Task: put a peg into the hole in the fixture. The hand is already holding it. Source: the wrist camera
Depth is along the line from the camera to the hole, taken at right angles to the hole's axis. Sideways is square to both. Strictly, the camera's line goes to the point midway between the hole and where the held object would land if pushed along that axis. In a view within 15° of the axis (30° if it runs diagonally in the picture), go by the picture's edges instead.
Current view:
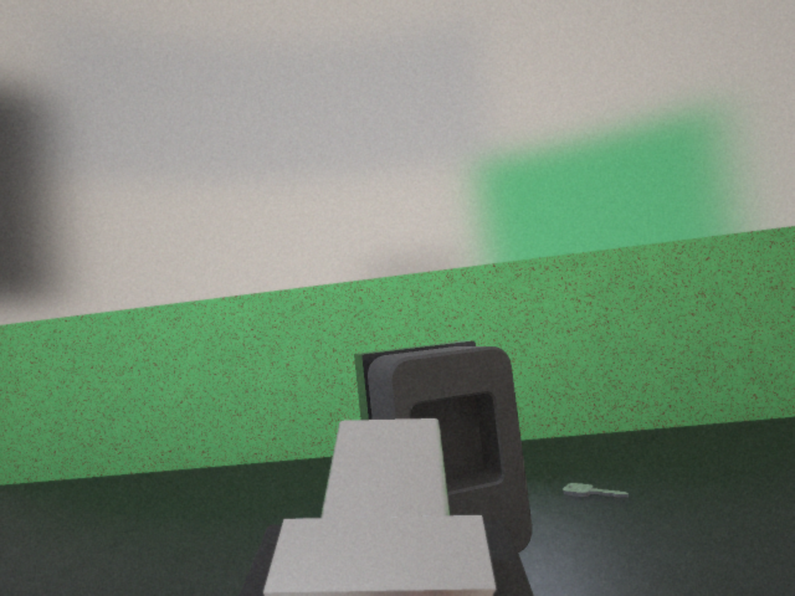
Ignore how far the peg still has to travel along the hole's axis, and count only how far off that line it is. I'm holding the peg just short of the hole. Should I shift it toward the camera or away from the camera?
I should shift it away from the camera.
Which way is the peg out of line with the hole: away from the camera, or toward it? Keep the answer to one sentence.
It is out of line toward the camera.
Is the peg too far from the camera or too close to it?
Too close to the camera, by 27.7 mm.
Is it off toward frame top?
No
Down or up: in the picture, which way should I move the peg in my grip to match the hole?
up
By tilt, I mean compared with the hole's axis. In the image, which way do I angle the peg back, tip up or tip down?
Tip down
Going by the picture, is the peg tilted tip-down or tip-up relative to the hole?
tip-up
